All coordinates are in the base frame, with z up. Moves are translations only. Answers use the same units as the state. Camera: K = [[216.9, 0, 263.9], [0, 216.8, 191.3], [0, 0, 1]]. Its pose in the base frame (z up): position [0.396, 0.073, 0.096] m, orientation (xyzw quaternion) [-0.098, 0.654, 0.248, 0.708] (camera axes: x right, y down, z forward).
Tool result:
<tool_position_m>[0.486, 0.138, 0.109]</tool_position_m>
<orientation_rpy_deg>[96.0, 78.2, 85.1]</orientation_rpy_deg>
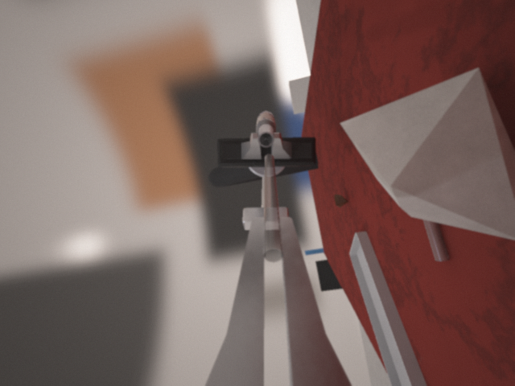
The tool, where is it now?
[0.486, 0.138, 0.109]
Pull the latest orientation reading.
[96.0, 78.2, 85.1]
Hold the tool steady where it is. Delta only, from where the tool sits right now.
[0.000, 0.000, 0.000]
